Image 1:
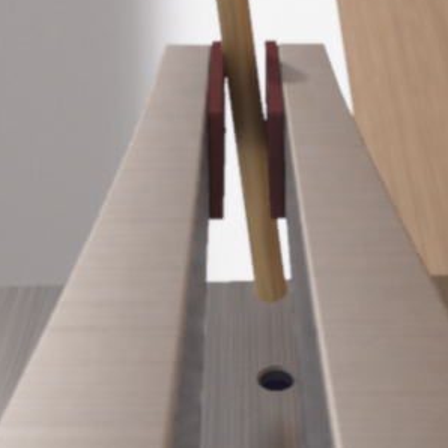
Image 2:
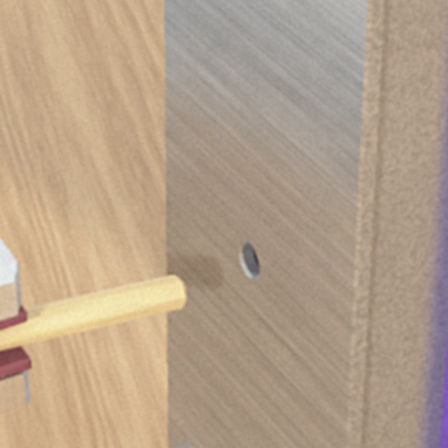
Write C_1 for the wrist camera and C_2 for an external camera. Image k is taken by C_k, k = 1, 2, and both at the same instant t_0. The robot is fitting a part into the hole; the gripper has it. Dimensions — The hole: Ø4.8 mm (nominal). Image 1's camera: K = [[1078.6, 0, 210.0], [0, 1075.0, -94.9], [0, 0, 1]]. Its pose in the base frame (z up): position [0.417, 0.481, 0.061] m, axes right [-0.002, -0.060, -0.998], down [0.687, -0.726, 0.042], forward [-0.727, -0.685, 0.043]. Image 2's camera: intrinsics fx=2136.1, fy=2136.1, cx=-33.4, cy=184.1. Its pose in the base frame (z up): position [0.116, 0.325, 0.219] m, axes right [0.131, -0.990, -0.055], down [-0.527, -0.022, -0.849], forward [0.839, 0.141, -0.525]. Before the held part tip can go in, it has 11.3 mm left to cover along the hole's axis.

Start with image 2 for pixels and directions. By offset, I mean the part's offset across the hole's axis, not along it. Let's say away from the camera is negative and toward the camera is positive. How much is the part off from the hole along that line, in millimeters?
+2 mm
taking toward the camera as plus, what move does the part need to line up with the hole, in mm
-2 mm
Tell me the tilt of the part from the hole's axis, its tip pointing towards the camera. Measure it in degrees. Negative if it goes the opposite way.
-3
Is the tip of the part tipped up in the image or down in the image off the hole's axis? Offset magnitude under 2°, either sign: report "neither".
Down
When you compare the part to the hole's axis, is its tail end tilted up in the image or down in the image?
Up
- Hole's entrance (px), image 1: (276, 378)
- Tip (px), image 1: (271, 297)
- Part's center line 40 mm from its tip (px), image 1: (236, 29)
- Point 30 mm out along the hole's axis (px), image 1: (268, 183)
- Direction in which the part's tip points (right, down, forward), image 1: [0.13, 0.97, 0.21]
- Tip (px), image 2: (181, 290)
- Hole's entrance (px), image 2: (248, 260)
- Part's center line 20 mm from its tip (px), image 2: (41, 322)
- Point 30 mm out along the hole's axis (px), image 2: (42, 321)
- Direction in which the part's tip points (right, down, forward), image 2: [0.92, -0.18, 0.35]
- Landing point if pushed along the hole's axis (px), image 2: (257, 268)
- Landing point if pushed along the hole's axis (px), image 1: (274, 367)
